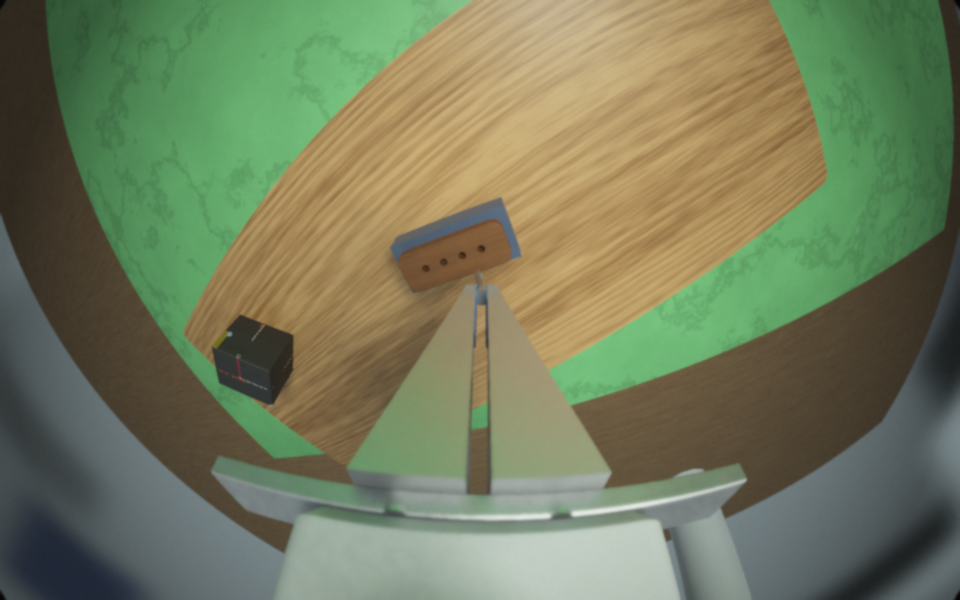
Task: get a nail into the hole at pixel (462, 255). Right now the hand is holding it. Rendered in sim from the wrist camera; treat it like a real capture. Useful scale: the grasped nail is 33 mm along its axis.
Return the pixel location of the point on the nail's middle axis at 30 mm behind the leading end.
(481, 294)
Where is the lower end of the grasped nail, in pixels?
(477, 271)
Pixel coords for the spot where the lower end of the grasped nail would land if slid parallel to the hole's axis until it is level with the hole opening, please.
(478, 257)
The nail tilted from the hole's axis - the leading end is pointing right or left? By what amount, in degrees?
Left, 4°
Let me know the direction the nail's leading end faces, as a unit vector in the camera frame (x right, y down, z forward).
[-0.06, -0.43, 0.90]
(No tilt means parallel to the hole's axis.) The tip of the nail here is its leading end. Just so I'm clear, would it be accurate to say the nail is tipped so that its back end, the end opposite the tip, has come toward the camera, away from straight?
Yes
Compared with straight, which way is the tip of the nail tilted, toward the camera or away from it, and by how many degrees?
Away from the camera, 6°
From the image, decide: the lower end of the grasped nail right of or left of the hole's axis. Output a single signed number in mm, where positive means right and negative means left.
9.3
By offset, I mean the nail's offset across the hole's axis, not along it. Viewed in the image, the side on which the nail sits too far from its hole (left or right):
Right
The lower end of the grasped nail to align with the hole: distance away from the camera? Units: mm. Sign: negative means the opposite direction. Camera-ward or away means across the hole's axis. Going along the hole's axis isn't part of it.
-0.4
